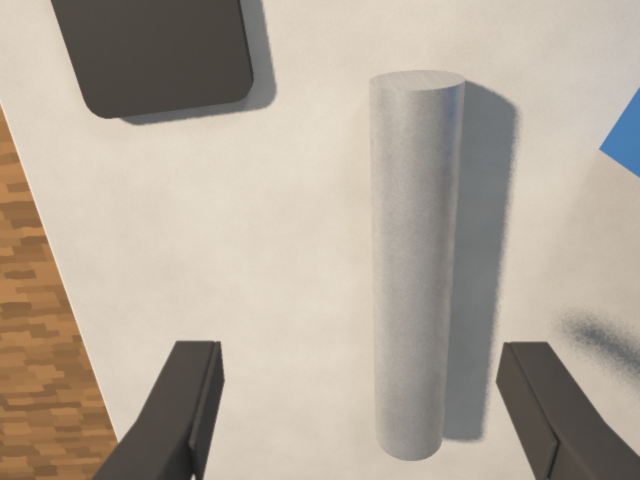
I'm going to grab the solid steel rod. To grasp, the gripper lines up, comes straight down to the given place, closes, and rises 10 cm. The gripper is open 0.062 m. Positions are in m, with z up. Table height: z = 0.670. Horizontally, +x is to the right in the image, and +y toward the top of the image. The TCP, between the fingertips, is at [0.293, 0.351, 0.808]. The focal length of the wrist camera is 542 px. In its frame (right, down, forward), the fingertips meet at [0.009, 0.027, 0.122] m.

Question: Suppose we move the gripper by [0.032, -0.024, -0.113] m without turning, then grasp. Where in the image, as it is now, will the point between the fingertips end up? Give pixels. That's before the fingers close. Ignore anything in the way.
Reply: [415, 229]

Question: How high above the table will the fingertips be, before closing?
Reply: 0.025 m

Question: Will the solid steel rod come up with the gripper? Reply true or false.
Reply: false

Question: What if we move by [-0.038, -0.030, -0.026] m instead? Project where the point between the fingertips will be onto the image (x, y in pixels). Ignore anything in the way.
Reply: [220, 382]

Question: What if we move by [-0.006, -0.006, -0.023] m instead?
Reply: [332, 321]

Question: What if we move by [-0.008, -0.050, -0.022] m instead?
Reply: [325, 442]

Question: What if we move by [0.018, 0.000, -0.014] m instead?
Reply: [428, 323]

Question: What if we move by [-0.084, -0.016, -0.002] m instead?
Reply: [11, 405]

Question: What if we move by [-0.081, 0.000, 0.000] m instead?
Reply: [0, 362]
